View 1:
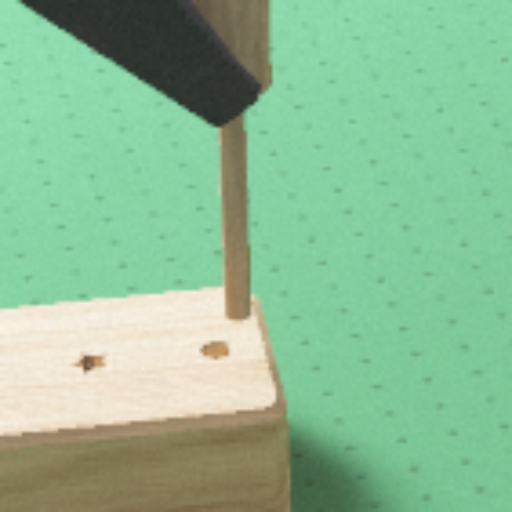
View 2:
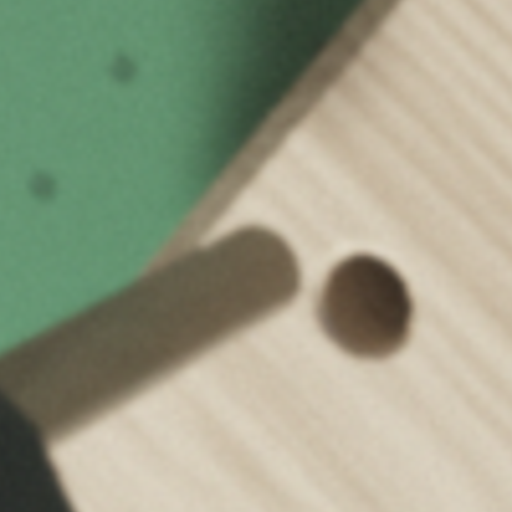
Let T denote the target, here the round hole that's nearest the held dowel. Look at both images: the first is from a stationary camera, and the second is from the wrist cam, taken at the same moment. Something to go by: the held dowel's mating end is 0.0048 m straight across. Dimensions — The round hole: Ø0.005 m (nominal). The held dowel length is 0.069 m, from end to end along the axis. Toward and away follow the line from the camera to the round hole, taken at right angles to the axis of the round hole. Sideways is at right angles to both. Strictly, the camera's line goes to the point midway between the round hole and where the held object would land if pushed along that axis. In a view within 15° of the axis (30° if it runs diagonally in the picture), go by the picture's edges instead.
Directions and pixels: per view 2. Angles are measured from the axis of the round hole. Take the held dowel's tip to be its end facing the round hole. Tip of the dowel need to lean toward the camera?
No
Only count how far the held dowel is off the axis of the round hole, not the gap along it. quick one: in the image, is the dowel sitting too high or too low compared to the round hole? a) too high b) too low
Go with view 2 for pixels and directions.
a
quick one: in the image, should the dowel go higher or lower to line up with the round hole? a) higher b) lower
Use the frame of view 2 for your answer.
b
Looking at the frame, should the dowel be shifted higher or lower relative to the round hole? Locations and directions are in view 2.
Lower
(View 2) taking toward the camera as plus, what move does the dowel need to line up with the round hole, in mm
+1 mm
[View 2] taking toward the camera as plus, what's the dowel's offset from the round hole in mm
-1 mm
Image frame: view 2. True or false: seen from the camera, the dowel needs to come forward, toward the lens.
True
